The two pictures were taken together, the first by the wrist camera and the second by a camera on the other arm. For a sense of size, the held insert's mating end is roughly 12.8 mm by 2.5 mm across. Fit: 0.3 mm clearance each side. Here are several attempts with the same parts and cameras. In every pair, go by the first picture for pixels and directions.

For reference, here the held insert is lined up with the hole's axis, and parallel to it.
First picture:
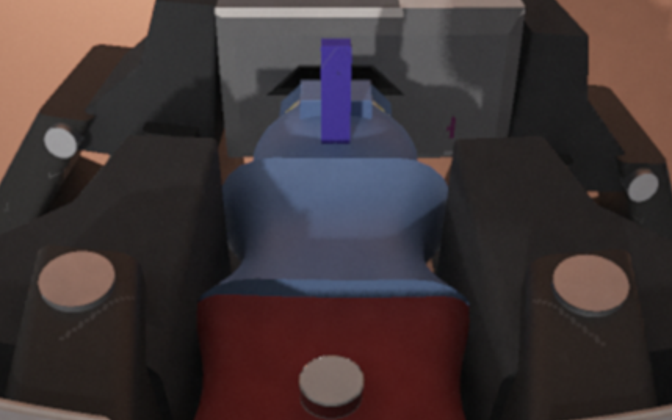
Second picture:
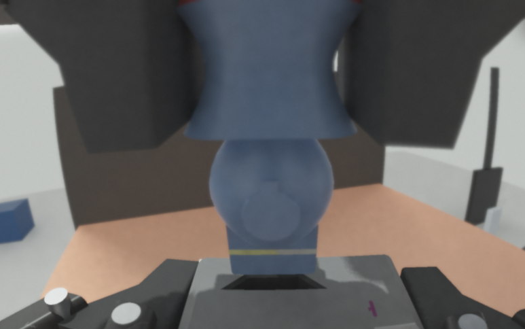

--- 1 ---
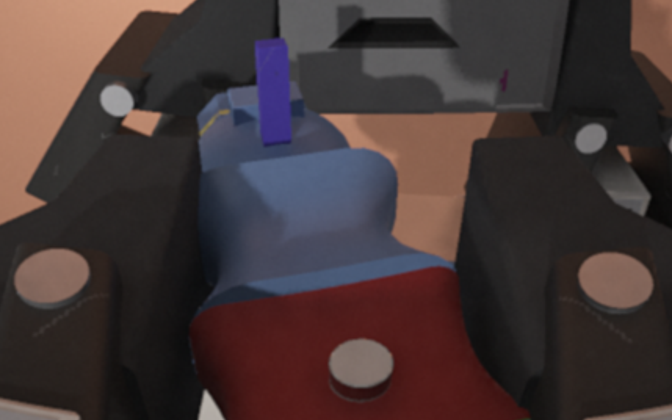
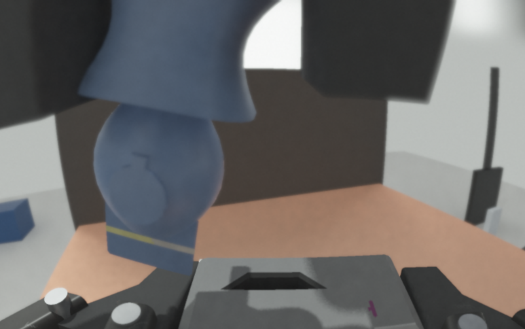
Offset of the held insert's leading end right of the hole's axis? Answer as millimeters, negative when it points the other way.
-17.1
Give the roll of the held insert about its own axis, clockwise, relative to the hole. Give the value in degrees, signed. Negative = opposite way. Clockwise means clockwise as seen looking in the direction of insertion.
0
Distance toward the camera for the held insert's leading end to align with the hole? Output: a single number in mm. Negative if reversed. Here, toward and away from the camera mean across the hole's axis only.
5.4
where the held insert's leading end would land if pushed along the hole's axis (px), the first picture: [256, 66]
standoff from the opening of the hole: 7.8 mm

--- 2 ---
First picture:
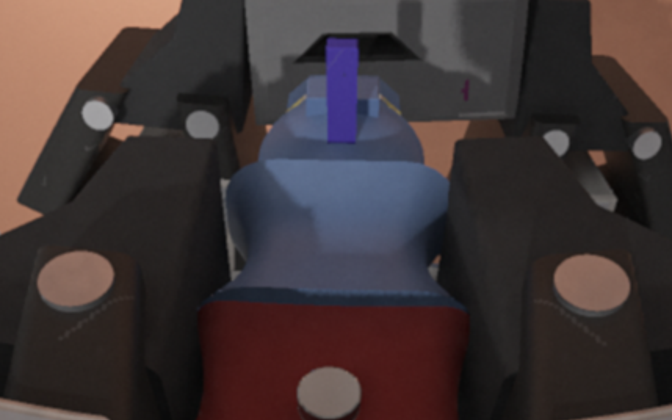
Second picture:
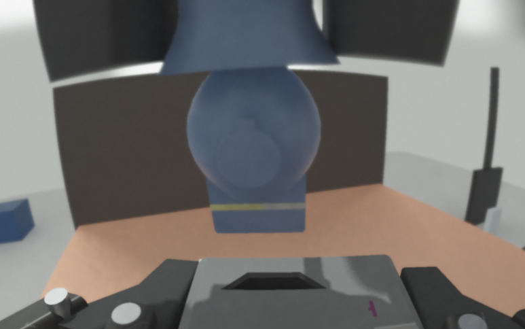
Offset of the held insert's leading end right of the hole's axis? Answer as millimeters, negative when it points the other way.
-1.8
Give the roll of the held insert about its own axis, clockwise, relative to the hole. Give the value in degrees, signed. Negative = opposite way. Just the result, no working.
1
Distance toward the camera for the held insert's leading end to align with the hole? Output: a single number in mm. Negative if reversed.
-0.4
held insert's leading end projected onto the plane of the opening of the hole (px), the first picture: [343, 45]
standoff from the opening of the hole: 9.9 mm

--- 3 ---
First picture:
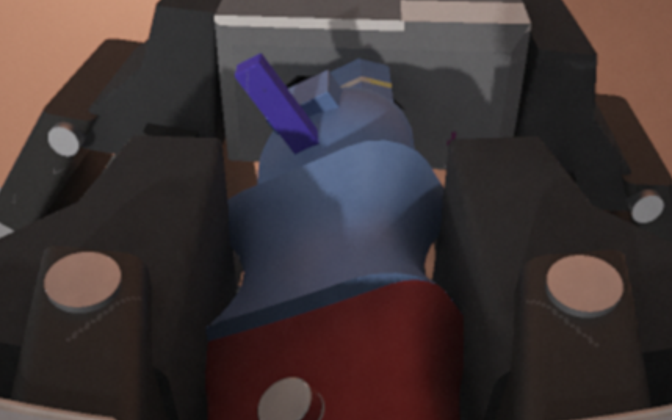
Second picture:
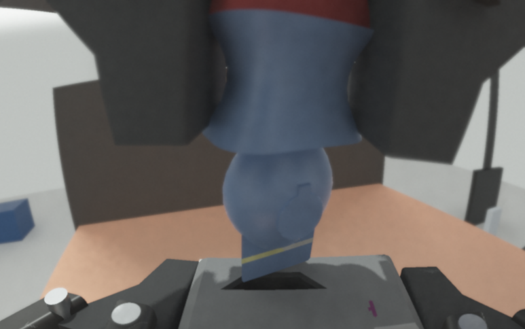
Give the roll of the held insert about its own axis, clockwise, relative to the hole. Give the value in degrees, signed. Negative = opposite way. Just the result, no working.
-30
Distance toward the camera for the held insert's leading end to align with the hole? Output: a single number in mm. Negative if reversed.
-2.4
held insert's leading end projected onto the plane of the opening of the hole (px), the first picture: [335, 75]
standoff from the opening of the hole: 1.1 mm
